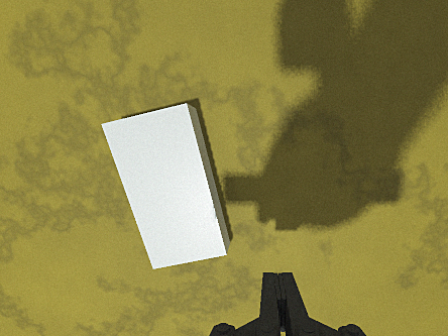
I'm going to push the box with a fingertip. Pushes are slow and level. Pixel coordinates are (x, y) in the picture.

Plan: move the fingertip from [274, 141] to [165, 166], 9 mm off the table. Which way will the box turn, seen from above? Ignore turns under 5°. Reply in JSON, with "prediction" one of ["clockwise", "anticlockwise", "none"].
{"prediction": "anticlockwise"}

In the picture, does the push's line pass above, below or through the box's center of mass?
Above it

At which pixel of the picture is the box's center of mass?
[174, 190]

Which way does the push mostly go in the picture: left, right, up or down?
left
